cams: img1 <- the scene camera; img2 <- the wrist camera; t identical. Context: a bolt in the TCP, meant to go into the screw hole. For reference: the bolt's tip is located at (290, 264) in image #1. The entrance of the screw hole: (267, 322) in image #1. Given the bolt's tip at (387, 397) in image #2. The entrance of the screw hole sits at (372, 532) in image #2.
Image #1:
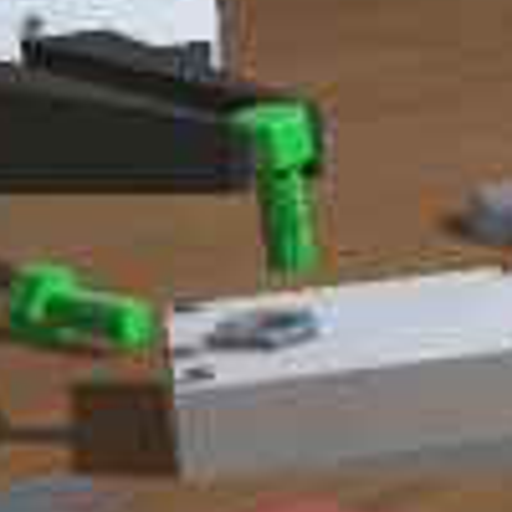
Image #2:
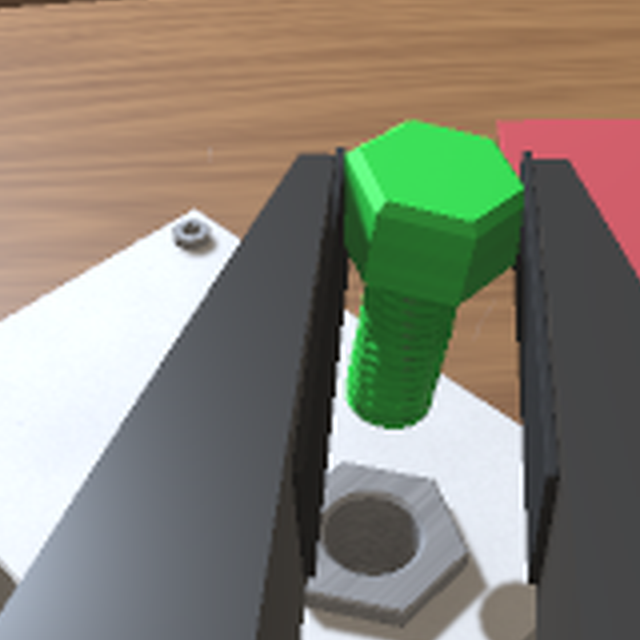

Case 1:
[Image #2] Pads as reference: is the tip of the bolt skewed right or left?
left
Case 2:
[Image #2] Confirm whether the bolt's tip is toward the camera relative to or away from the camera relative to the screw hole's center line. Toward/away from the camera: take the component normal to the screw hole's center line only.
away
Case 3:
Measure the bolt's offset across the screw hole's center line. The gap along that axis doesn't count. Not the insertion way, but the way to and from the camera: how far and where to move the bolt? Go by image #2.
8.9 mm closer to the camera
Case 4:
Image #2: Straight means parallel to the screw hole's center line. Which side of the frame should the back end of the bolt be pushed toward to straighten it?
Left
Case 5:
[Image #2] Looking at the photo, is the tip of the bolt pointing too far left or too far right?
It's pointing too far left.
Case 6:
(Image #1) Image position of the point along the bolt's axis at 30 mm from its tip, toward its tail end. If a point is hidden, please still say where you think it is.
(268, 124)
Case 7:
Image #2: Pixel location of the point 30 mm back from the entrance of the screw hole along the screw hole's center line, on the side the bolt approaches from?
(392, 353)
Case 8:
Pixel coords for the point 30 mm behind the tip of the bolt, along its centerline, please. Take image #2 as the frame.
(437, 186)
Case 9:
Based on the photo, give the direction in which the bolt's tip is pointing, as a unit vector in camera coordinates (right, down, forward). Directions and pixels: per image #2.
[-0.14, 0.77, 0.62]
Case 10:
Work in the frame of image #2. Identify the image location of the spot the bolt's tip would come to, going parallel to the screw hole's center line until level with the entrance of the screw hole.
(379, 472)
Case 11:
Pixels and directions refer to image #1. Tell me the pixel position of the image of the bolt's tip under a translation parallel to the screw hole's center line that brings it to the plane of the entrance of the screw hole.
(296, 328)
